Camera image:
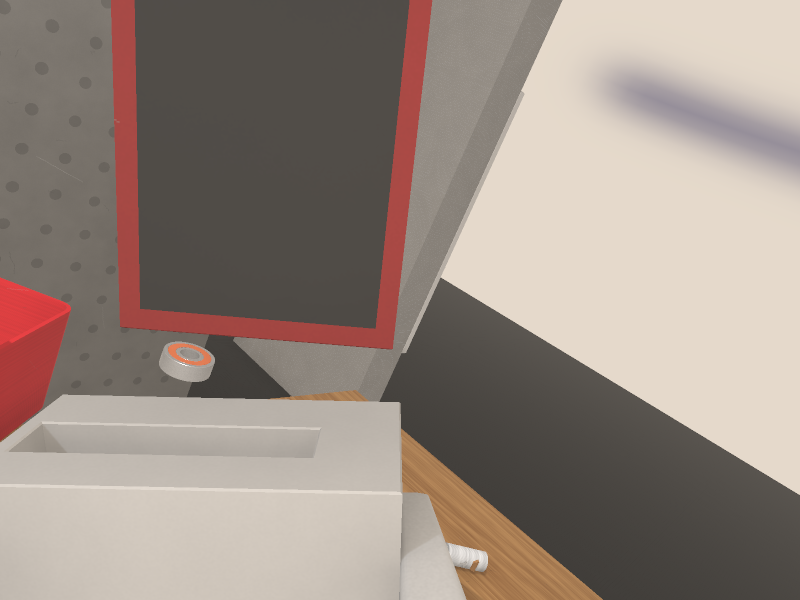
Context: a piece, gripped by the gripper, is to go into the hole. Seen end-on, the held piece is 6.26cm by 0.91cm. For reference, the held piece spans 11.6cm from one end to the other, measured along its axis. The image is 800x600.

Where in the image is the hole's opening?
[171, 438]

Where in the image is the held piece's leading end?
[262, 332]

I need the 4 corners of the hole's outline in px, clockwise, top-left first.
[6, 450], [42, 422], [319, 428], [312, 457]

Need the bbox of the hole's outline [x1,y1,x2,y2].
[6, 422, 319, 457]

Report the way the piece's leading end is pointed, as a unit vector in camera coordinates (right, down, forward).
[-0.11, 0.95, 0.29]

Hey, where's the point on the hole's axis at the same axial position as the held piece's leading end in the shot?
[163, 345]

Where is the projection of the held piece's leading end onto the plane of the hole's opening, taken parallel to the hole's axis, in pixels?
[265, 419]

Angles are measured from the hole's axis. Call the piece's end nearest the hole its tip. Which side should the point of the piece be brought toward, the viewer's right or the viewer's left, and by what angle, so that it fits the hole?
The viewer's right, 4°

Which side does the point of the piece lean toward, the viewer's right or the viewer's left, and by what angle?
The viewer's left, 4°

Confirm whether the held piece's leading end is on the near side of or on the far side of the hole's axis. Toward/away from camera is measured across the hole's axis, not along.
Far side

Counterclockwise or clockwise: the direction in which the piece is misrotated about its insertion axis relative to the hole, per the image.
counterclockwise

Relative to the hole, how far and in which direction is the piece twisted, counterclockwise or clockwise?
It's twisted 3° counterclockwise.

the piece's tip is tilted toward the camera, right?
no

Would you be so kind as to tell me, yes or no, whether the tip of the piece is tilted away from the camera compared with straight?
Yes
